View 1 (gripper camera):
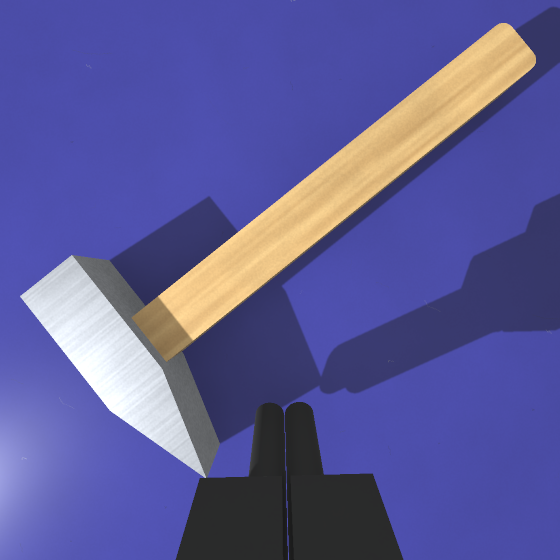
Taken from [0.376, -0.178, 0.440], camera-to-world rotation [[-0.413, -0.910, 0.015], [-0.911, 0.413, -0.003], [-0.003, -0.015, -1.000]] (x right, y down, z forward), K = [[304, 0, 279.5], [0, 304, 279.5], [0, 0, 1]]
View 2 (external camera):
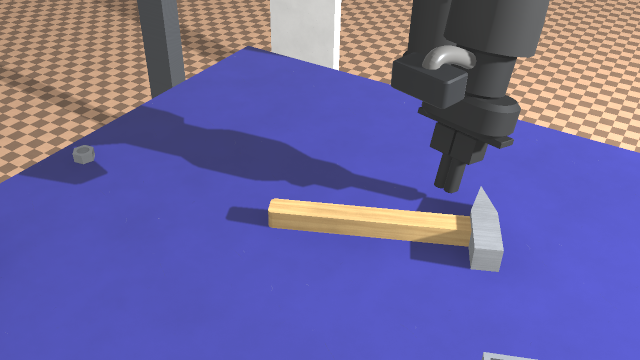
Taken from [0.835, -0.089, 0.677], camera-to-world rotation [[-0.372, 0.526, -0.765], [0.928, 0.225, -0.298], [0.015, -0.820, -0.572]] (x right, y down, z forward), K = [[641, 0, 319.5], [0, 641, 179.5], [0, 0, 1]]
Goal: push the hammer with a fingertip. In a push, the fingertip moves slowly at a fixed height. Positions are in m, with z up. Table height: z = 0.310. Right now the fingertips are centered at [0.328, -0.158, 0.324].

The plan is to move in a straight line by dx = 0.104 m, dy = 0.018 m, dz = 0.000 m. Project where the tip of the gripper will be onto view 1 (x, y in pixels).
[130, 192]

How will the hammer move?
It slides, and turns counterclockwise by about 65° (seen from above).
